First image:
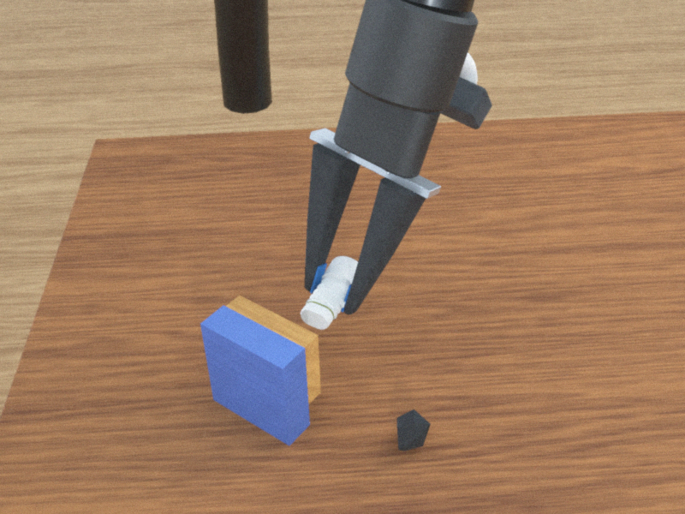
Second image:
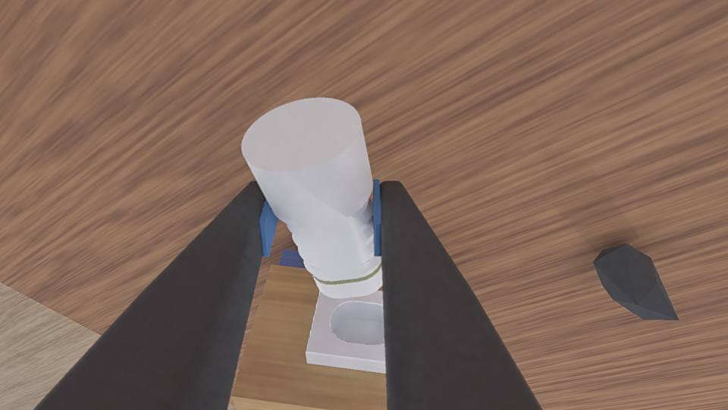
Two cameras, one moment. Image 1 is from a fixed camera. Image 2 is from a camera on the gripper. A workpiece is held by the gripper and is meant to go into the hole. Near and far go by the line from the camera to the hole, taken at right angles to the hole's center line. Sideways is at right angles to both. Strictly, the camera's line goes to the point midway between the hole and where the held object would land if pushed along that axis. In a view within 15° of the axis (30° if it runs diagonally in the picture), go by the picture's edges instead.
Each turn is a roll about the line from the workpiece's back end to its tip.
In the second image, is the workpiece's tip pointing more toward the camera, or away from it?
away
